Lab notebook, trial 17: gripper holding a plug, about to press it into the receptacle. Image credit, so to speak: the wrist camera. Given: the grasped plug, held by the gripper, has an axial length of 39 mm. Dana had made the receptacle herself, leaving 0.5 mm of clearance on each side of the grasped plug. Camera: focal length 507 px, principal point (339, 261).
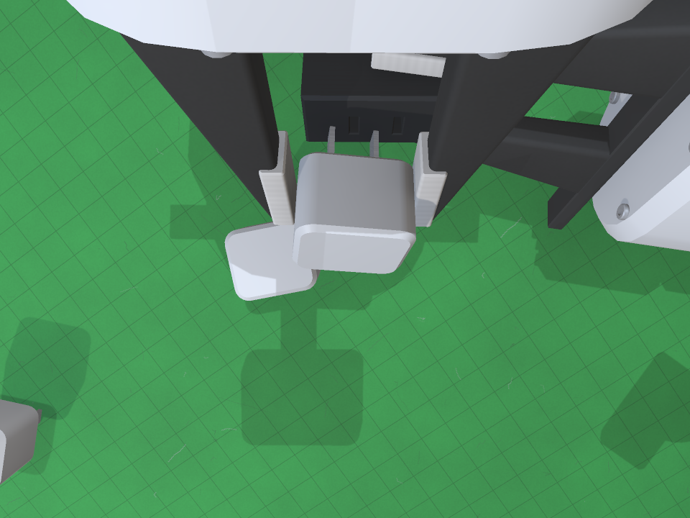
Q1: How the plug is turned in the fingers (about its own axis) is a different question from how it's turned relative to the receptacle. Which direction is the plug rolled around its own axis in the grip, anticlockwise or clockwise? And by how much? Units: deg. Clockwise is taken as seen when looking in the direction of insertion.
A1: 8.2 deg clockwise

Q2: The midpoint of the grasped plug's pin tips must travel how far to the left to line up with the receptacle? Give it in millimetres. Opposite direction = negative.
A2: -7

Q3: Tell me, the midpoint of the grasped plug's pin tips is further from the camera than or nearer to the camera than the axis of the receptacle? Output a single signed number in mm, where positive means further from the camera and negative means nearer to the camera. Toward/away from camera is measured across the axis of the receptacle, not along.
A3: 3

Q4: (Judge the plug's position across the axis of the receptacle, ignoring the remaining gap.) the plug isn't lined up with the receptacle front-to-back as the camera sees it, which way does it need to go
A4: forward, toward the camera

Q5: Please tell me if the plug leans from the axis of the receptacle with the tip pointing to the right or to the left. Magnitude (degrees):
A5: 0.0 deg

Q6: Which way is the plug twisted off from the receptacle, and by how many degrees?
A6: Clockwise, 8.2°

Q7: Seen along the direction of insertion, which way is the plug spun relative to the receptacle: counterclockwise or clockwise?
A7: It's spun clockwise.
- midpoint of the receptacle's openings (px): (376, 126)
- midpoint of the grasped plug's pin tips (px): (352, 134)
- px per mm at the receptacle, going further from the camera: 2.2
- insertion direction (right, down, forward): [0.02, -0.92, 0.39]
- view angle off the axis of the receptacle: 51.9 deg
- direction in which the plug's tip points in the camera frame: [0.02, -0.92, 0.39]
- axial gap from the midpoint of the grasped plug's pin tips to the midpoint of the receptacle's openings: 0 mm
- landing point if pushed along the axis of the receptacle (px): (352, 133)
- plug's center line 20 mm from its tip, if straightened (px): (352, 193)
